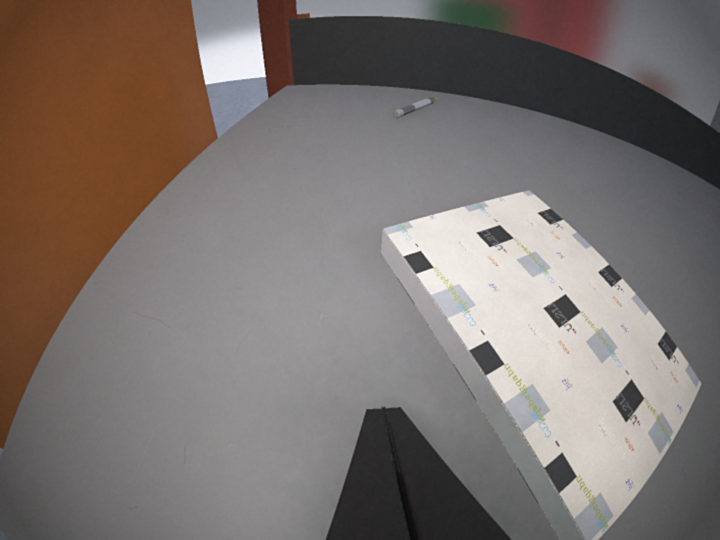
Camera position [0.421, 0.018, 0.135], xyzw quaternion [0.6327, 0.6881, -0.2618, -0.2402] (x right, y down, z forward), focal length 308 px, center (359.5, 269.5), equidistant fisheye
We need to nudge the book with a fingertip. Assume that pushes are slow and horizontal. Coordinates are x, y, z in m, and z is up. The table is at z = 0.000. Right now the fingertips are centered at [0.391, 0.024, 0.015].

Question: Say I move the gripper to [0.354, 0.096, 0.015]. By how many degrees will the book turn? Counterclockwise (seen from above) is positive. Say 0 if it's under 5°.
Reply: 0

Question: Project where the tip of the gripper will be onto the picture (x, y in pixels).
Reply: [534, 341]

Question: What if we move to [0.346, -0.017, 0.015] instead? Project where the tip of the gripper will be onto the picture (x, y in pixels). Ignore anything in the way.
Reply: [299, 316]

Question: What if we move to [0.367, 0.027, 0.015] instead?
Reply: [392, 366]

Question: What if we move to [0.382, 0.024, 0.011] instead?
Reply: [383, 400]

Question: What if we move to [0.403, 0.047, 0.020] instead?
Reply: [444, 449]

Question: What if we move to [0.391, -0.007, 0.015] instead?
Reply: [304, 412]

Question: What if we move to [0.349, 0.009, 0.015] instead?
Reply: [355, 326]

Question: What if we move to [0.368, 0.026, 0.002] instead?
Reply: [389, 380]

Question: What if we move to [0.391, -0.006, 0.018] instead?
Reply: [305, 410]
